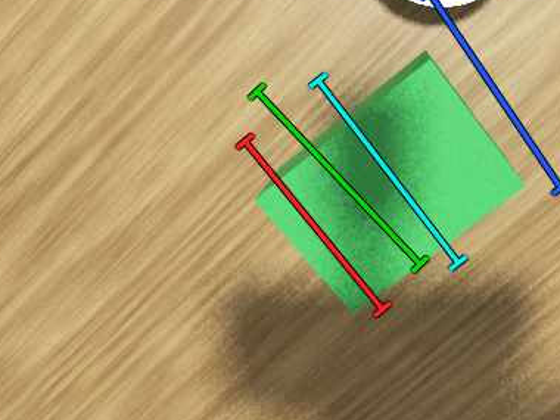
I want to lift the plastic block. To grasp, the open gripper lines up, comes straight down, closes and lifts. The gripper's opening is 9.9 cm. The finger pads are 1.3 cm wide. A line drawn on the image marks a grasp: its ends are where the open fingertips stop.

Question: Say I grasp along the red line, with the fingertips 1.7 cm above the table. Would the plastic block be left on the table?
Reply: No.
